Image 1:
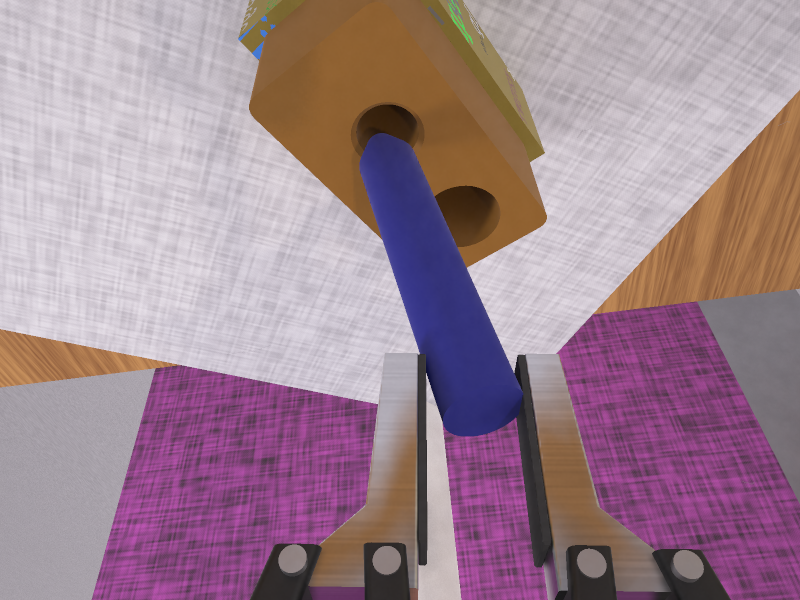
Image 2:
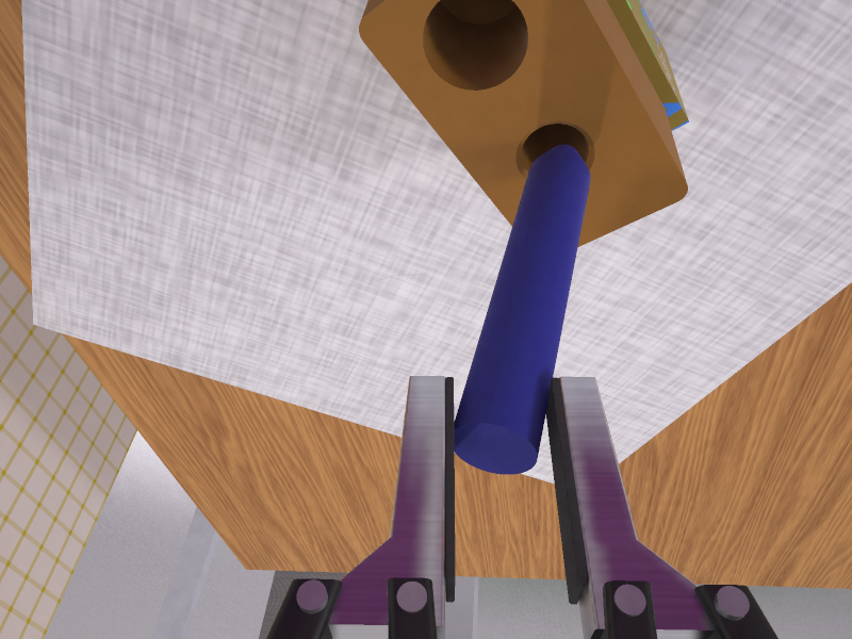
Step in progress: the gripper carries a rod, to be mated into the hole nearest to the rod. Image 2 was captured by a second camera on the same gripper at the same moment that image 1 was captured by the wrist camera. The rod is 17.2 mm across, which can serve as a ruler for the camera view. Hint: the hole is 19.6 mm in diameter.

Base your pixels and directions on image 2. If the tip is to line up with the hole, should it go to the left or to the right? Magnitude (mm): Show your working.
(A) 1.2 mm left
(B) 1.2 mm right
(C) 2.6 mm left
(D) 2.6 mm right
Tip at (564, 157), hole at (555, 156)
Gap along the axis ≈ 2.7 mm
Pushed straight in, it lands at (563, 152)
Its miss has a component of 9.1 px to the right
Scale that way ≈ 3.5 px/mm
Offset = 9.1 / 3.5 = 2.6 mm
=> C
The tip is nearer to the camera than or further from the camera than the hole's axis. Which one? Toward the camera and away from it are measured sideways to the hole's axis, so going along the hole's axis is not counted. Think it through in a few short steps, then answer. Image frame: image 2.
Image 2: tip at (564, 157), hole at (555, 156)
Image 1: tip at (380, 145), hole at (387, 135)
Let g be the gap along the axis, d the offset away from image 2's camera, and s the offset to the right in image 2
s ≈ 2.6 mm
In image 2 it looks 0.6 mm out along the axis: 0.55 g + 0.83 d - 0.01 s = 0.6
In image 1 it looks 2.7 mm out along the axis: 0.53 g - 0.84 d + 0.15 s = 2.7
Solving: g = 2.7 mm, d = -1.0 mm
=> Nearer
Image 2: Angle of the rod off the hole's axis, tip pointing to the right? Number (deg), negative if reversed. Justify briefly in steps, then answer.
Tip at (564, 157)
50 mm back along its center line: (535, 273)
If it were straight, that would be at (574, 275)
The difference has a component of 38.5 px to the left
At about 4.25 px/mm, that's 38.5 / 4.25 = 9.1 mm
Its rear end leans asin(9.1 / 50) = 10° that way, so its tip points to the right
=> +10
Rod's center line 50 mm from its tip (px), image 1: (421, 249)
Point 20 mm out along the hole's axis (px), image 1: (390, 173)
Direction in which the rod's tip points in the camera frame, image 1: [-0.23, -0.70, 0.68]
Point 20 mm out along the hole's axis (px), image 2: (558, 197)
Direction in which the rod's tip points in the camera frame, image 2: [0.27, -0.71, 0.65]
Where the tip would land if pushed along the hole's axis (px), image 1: (380, 140)
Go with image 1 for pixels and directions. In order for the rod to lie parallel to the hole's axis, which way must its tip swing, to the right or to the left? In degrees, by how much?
Right, 11°
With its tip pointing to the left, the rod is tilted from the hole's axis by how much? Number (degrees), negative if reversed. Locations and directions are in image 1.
+11
